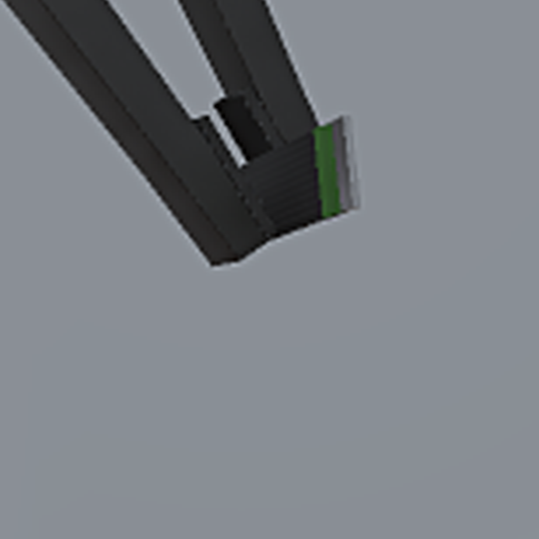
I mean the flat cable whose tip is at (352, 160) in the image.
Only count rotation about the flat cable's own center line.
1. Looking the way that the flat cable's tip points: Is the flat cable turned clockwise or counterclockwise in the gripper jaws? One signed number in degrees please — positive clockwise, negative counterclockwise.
-29
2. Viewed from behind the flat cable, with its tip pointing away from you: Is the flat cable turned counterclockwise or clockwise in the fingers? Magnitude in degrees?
Counterclockwise, 29°
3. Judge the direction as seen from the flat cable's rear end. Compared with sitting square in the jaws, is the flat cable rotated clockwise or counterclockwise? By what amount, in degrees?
Counterclockwise, 29°
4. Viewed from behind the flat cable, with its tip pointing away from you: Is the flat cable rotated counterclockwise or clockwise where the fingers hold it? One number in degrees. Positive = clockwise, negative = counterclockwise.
-29
